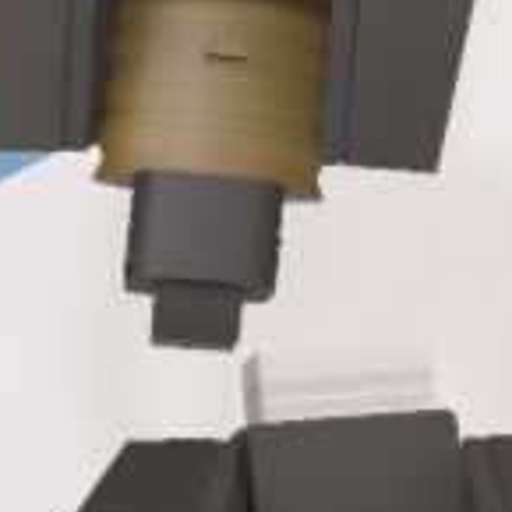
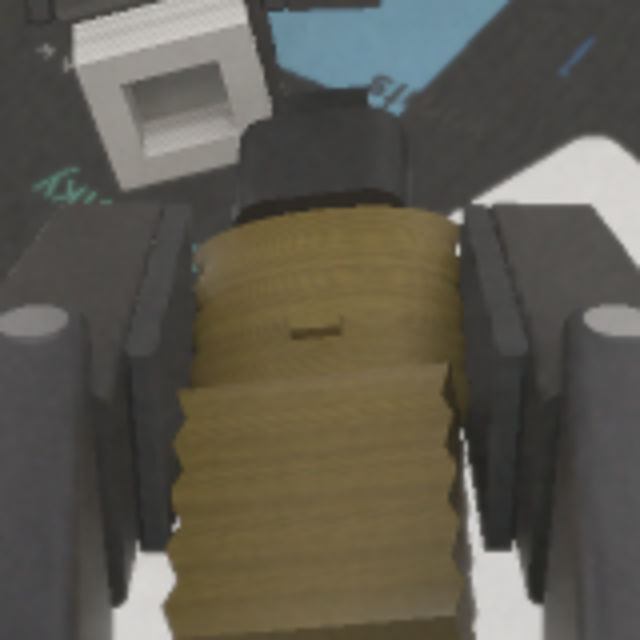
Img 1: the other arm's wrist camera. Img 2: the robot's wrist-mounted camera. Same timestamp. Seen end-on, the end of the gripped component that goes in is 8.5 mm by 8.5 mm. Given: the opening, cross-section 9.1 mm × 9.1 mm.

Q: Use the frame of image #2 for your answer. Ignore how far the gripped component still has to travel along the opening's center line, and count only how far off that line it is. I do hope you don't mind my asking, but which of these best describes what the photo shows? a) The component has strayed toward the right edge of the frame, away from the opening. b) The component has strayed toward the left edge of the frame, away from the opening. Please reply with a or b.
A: a

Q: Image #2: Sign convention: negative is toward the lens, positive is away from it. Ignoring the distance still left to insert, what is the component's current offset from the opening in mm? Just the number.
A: 3

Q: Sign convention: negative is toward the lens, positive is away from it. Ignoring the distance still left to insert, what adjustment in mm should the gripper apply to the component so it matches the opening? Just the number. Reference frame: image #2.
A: -3

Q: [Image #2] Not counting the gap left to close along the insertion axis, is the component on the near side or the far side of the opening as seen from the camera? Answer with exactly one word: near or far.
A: far

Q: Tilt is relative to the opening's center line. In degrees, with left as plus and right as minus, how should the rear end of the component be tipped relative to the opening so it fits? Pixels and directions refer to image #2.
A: -9.2°

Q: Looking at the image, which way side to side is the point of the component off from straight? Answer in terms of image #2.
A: Right

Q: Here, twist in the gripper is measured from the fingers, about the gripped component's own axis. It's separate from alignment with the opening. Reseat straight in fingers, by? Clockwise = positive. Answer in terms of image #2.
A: +9.6°

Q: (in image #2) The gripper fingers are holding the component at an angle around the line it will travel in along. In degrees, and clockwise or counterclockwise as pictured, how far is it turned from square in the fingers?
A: 9.6 degrees, counterclockwise

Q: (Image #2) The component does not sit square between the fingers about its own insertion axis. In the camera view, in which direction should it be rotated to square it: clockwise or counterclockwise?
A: Clockwise
